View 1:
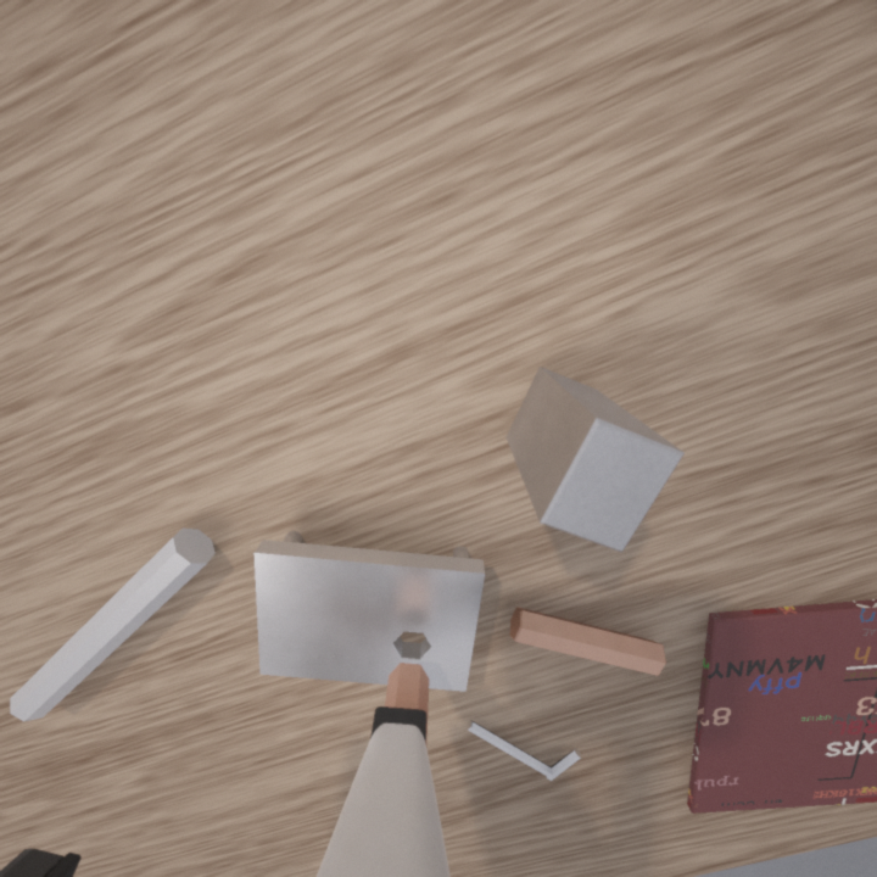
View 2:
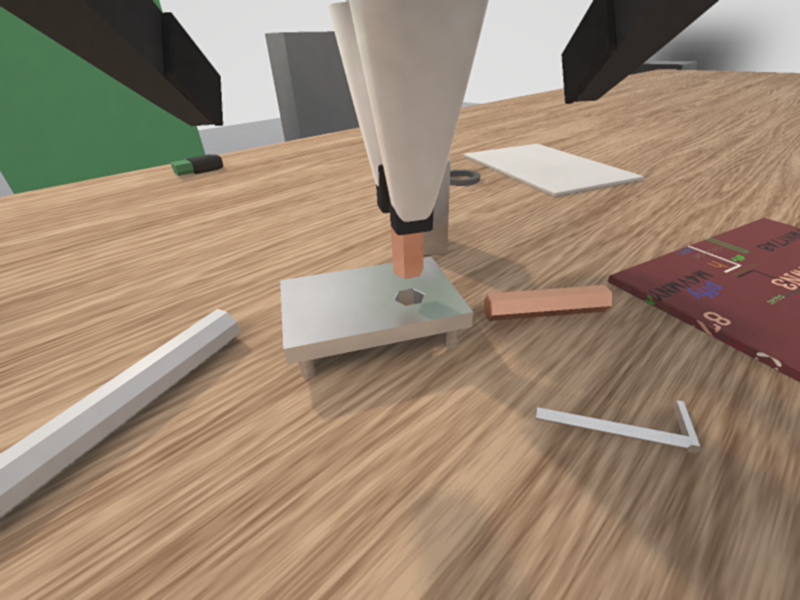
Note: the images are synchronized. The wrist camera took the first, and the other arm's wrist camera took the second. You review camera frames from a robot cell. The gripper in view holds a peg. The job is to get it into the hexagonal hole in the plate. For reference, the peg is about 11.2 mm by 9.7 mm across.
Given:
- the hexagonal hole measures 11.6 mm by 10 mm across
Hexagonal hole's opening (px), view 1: (412, 646)
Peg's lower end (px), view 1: (409, 675)
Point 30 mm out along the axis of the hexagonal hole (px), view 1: (403, 745)
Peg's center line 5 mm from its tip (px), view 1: (407, 691)
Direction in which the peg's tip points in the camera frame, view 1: [0.01, -0.34, 0.94]
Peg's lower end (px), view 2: (408, 271)
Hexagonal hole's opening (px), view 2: (409, 296)
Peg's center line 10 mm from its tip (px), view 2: (407, 246)
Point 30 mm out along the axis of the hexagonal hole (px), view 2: (407, 219)
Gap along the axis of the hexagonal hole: 10.5 mm
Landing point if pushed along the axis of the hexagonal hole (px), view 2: (409, 296)
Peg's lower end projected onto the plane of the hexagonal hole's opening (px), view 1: (411, 645)
